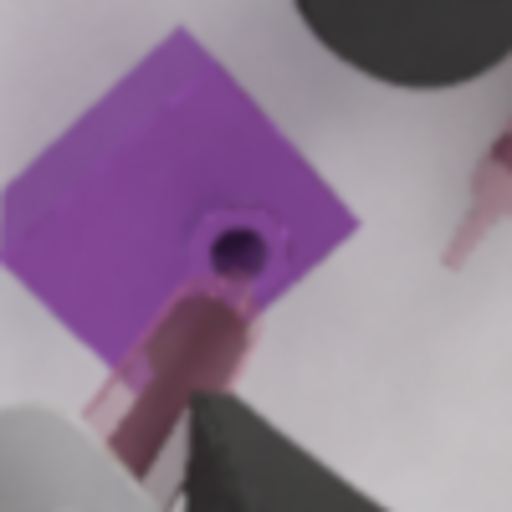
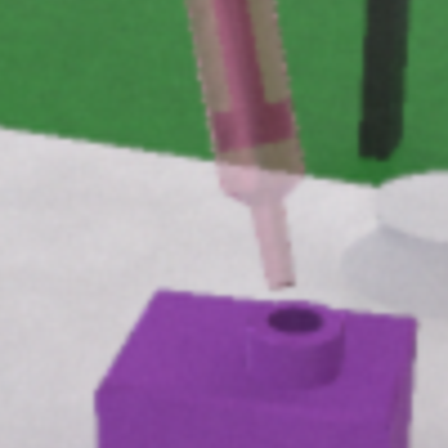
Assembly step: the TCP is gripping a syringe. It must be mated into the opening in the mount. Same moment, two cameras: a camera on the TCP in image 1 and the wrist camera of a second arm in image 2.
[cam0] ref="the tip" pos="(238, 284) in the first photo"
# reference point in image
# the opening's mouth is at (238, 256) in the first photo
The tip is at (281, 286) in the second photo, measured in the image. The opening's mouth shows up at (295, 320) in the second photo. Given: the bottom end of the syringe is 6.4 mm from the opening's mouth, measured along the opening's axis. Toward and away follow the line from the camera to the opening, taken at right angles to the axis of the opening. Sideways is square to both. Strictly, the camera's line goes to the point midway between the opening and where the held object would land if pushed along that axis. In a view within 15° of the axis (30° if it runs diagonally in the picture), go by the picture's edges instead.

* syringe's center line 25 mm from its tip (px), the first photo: (200, 343)
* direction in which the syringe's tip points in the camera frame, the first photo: [0.35, -0.33, 0.88]
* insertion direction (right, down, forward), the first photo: [-0.02, -0.36, 0.93]
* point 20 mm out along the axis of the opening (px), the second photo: (300, 208)
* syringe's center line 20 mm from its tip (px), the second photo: (259, 164)
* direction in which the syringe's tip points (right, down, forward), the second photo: [0.18, 0.98, 0.10]
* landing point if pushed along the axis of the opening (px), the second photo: (280, 321)
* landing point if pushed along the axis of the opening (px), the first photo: (231, 270)
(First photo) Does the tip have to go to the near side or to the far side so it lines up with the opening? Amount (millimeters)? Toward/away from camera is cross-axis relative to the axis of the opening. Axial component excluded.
1.5 mm to the near side
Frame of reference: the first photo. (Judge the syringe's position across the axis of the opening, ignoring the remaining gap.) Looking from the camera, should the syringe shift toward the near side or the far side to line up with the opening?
Near side
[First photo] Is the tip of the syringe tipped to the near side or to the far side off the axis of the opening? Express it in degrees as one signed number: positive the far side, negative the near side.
11
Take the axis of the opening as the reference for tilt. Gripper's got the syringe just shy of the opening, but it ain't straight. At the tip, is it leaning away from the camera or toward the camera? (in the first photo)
Away
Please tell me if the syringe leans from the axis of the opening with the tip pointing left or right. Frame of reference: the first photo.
right
